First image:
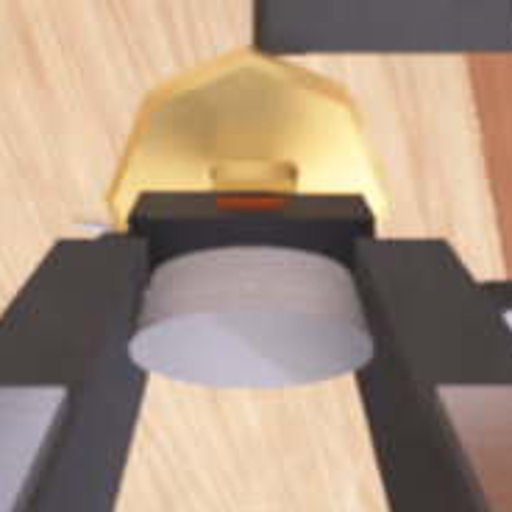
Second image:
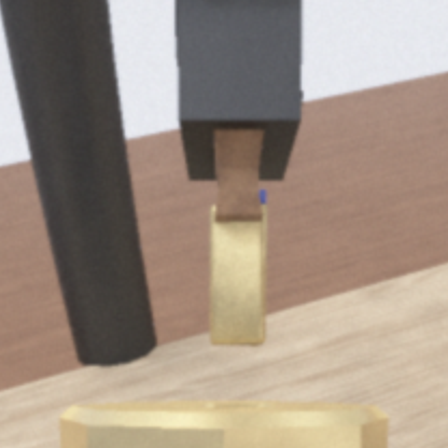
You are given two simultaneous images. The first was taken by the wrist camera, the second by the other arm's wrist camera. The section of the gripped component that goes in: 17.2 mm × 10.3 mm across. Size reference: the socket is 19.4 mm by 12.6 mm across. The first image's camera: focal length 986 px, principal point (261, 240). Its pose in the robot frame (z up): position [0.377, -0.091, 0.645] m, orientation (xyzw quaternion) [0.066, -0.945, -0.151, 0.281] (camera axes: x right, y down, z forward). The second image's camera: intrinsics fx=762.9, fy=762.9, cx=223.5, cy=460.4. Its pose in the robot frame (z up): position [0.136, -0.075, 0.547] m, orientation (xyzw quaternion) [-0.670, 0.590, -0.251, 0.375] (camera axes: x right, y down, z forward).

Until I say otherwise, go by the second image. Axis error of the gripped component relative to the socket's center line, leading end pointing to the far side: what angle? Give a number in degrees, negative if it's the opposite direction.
0
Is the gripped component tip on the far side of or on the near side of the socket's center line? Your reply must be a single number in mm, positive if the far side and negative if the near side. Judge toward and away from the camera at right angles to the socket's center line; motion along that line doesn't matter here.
0
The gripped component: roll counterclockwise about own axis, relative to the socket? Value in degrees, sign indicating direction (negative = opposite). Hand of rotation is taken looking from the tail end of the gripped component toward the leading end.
0
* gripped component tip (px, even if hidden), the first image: (251, 202)
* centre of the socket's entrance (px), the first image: (252, 190)
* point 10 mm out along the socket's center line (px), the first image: (252, 200)
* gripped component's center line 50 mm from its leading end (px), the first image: (251, 272)
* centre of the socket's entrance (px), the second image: (237, 405)
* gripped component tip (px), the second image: (237, 344)
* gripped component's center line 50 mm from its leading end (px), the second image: (237, 72)
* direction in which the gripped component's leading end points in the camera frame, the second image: [0.00, 0.99, 0.11]
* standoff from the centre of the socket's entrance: 12 mm
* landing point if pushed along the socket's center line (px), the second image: (237, 405)
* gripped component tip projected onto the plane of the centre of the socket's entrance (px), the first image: (251, 190)
